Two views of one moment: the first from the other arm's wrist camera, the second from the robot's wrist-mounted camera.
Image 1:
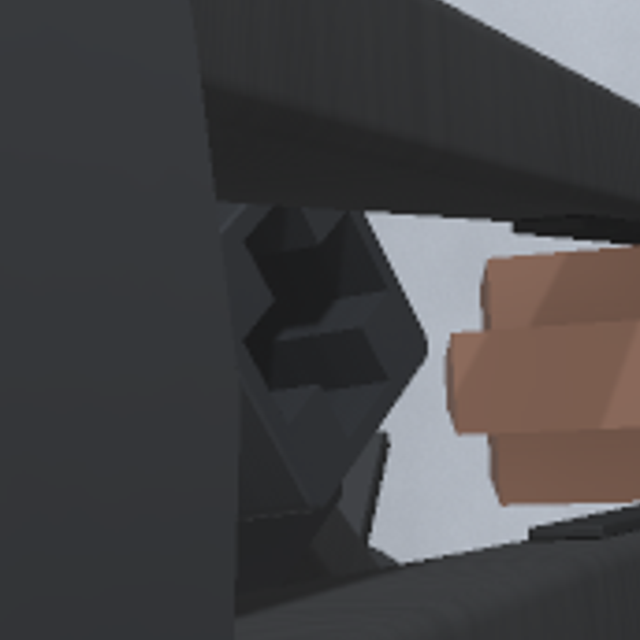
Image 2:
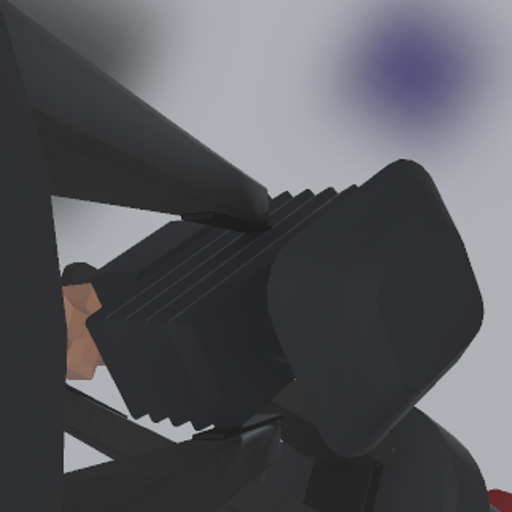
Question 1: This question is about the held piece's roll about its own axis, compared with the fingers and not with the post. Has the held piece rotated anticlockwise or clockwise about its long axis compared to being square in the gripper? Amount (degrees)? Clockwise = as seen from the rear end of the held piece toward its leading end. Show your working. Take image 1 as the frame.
Across its leading end, its midline runs from x=255, y=191 to x=380, y=430
Square in the fingers, that would run from x=229, y=246 to x=400, y=375
So it's rolled about 29° anticlockwise
Answer: Anticlockwise, 29°
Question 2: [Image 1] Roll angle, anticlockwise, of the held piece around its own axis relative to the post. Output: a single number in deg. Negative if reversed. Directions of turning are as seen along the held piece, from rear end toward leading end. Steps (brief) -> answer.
Across its leading end, its midline runs from x=255, y=191 to x=380, y=430
Matched to the post, that would run from x=302, y=170 to x=336, y=459
So it's rolled about 34° clockwise
Answer: -34
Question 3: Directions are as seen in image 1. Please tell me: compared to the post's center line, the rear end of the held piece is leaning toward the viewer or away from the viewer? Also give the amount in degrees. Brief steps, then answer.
Leading end at x=319, y=313
10 mm back along its center line: x=218, y=331
If it were straight, that would be at x=217, y=321
The difference has a component of 0.3 px away from the viewer
At about 7.75 px/mm, that's 0.3 / 7.75 = 0.0 mm
Its rear end leans asin(0.0 / 10) = 0° that way
Answer: 0°
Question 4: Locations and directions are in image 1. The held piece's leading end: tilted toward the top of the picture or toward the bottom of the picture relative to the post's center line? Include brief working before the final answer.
Leading end at x=319, y=313
10 mm back along its center line: x=218, y=331
If it were straight, that would be at x=217, y=321
The difference has a component of 9.8 px toward the bottom of the picture
At about 12.29 px/mm, that's 9.8 / 12.29 = 0.8 mm
Its rear end leans asin(0.8 / 10) = 5° that way, so its leading end points toward the top of the picture
Answer: Up
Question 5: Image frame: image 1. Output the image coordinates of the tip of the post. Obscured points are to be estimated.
x=496, y=381
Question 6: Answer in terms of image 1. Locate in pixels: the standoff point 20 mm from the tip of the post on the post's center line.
x=281, y=394
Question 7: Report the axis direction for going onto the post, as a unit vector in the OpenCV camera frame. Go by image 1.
[0.89, -0.08, -0.44]
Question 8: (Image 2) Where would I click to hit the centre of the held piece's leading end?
x=156, y=298
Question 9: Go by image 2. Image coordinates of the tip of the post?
x=98, y=330
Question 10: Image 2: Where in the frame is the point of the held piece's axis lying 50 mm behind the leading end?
x=347, y=303
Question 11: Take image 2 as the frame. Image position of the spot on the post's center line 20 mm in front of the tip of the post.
x=160, y=327
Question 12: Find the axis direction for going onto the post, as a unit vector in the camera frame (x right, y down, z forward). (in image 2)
[-0.69, 0.06, 0.72]
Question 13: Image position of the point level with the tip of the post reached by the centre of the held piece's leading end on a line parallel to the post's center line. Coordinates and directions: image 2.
x=108, y=303
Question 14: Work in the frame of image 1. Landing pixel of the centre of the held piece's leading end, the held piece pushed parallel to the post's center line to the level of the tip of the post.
x=493, y=300
